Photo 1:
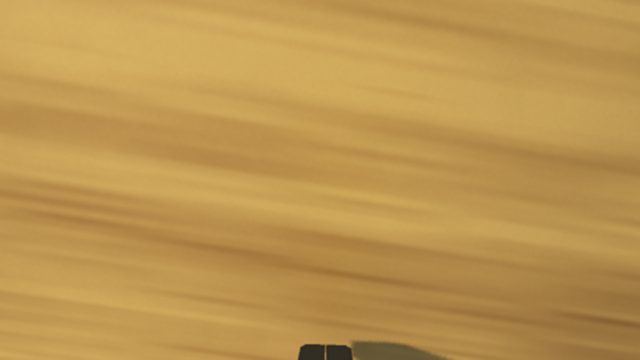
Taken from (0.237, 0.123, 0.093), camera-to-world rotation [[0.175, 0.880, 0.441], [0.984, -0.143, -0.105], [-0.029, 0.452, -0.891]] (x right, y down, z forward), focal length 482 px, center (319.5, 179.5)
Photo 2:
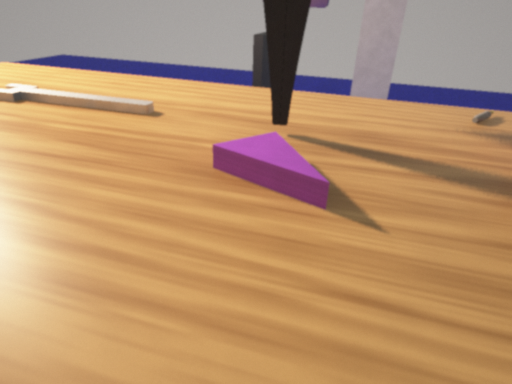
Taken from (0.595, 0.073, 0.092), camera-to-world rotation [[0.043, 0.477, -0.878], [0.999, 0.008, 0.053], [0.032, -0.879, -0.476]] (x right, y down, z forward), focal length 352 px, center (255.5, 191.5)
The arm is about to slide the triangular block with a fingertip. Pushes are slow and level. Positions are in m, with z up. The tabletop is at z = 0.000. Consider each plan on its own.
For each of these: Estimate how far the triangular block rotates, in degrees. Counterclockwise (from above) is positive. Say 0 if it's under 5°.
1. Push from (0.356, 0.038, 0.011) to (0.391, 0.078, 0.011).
0
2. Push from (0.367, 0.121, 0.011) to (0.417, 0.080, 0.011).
44
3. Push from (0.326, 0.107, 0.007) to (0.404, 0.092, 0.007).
0
